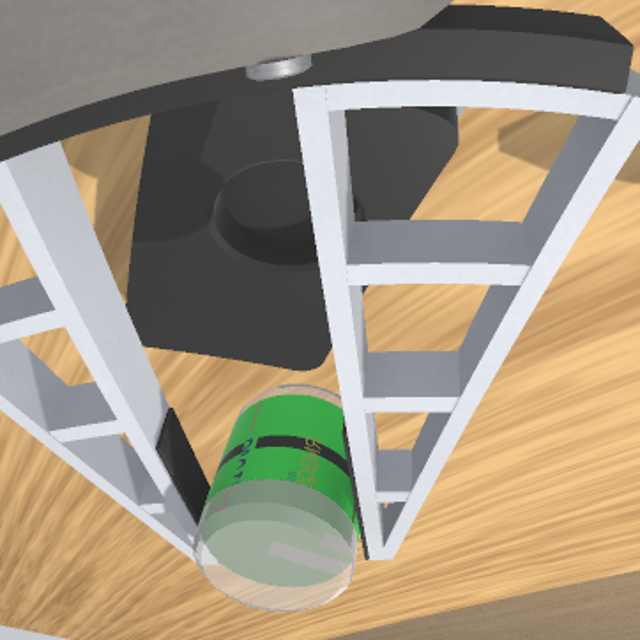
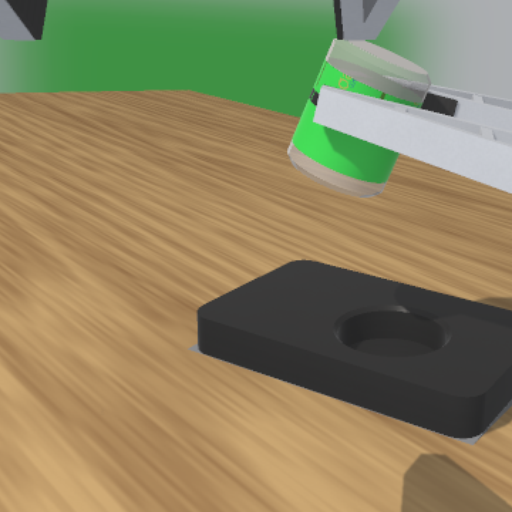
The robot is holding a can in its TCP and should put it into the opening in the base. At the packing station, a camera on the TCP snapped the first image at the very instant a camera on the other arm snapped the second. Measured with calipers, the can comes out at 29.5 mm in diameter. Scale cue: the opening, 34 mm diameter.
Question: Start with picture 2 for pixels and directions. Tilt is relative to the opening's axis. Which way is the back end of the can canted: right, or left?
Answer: It's canted right.
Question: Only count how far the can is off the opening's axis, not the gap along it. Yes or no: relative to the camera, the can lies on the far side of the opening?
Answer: No
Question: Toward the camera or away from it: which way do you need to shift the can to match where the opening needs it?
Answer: Away
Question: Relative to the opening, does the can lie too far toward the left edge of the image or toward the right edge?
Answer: It lies too far toward the left edge.
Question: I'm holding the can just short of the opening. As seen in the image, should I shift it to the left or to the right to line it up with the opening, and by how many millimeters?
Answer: To the right, 19.3 mm
